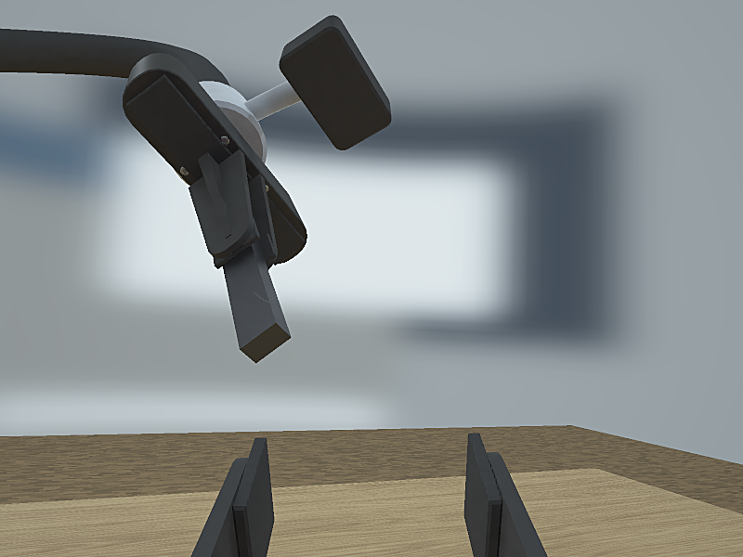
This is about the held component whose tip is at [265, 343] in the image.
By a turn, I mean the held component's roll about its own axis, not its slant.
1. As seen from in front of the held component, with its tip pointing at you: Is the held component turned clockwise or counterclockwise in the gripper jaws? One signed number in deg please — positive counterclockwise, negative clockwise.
0
